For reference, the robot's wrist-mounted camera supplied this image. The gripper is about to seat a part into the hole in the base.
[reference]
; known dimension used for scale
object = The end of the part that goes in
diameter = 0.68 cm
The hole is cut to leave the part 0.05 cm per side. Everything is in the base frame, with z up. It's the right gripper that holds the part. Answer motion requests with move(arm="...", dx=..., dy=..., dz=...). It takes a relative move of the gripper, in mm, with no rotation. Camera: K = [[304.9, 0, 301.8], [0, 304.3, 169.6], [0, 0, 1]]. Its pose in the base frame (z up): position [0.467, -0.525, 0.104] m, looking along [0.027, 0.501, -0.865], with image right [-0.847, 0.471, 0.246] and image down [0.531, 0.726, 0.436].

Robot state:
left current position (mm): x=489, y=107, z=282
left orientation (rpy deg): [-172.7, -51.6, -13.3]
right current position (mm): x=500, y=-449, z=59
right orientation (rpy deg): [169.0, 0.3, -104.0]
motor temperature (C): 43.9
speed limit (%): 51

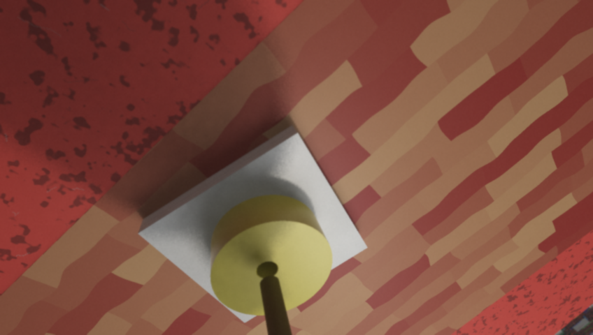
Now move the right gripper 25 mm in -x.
move(arm="right", dx=-25, dy=0, dz=0)

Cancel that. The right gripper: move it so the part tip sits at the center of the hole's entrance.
move(arm="right", dx=0, dy=0, dz=-6)
